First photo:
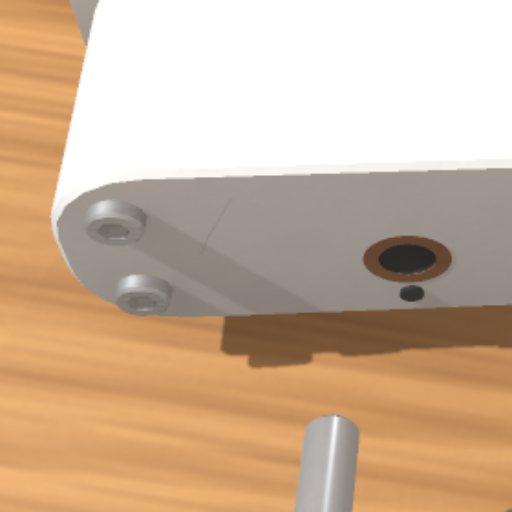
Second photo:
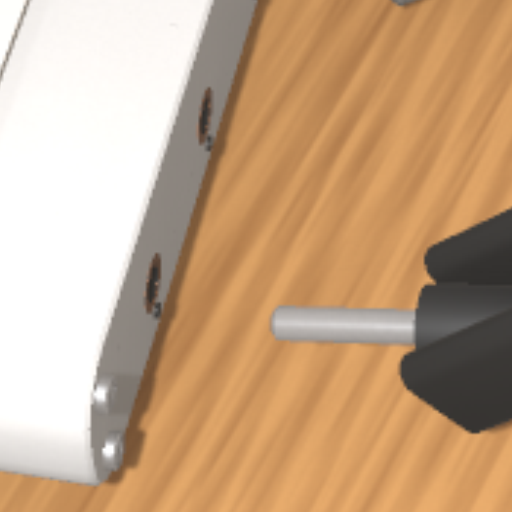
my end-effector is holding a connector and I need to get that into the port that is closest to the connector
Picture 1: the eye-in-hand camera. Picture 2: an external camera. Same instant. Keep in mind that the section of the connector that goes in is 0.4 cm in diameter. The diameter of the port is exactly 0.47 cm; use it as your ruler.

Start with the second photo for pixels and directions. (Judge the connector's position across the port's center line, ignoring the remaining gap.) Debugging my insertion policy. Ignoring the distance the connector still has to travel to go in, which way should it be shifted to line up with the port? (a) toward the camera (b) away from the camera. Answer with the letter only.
b
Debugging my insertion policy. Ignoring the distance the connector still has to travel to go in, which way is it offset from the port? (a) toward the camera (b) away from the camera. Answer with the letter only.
a
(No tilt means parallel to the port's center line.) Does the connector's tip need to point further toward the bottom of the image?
No
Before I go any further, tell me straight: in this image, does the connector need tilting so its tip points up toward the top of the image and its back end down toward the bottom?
Yes
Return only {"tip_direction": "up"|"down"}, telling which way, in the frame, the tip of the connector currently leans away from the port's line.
{"tip_direction": "down"}
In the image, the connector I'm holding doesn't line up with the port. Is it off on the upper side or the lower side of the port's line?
lower
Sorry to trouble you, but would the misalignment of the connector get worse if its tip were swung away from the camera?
Yes
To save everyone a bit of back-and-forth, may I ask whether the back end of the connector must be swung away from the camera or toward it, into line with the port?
Away
